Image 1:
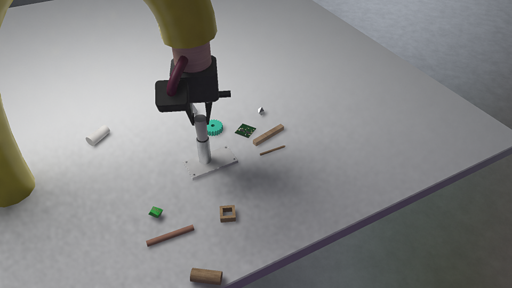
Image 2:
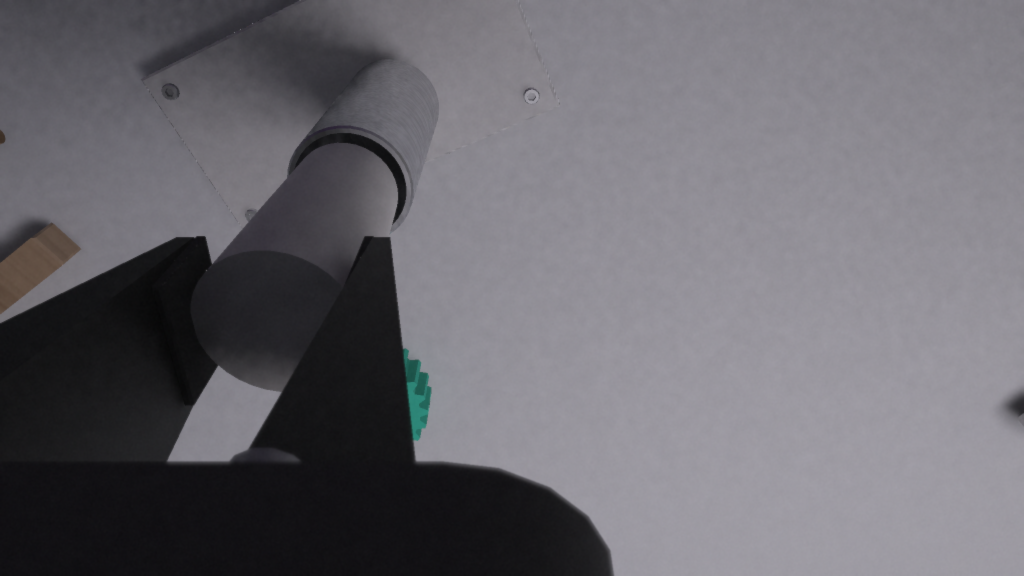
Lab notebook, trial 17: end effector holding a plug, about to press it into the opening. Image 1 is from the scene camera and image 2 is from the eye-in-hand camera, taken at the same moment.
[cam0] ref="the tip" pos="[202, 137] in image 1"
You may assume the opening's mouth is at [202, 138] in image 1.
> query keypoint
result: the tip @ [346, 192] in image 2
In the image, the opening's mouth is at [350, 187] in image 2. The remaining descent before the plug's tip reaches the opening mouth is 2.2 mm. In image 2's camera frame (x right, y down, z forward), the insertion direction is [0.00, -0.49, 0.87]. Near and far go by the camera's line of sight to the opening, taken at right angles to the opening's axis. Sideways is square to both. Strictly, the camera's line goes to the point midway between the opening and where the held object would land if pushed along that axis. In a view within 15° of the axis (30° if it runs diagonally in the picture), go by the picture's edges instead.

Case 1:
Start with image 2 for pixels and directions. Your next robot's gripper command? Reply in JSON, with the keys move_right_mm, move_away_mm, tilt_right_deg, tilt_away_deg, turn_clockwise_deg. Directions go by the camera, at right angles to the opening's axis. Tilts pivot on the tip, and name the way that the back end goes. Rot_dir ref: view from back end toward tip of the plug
{"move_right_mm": 0.2, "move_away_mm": -0.1, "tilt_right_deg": 0, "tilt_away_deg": 0, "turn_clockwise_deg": 0}
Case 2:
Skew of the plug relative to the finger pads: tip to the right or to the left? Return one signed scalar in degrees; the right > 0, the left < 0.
0
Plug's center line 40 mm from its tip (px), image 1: [200, 120]
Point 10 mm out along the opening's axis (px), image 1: [202, 134]
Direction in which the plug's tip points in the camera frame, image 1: [0.00, 0.73, 0.69]
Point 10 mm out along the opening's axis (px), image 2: [338, 209]
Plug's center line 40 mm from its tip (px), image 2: [286, 305]
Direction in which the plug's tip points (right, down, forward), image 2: [0.00, -0.49, 0.87]
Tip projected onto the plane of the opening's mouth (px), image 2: [348, 187]
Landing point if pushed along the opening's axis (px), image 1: [202, 138]
